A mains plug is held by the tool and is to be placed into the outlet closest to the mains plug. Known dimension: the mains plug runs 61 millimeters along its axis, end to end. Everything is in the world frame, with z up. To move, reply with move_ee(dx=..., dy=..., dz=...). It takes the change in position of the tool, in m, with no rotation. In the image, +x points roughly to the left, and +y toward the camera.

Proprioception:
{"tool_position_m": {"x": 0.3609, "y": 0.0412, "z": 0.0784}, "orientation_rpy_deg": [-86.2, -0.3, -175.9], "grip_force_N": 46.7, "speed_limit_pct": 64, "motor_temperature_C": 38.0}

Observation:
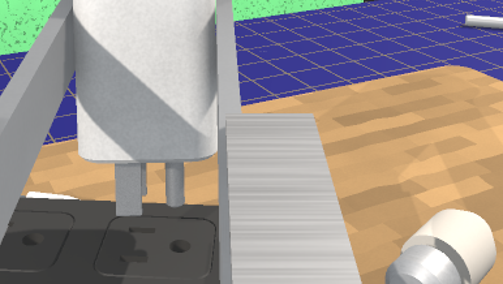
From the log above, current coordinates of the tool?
{"x": 0.3609, "y": 0.0412, "z": 0.0784}
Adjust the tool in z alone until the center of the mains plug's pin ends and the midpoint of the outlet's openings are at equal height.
move_ee(dx=0.0000, dy=0.0000, dz=-0.0115)
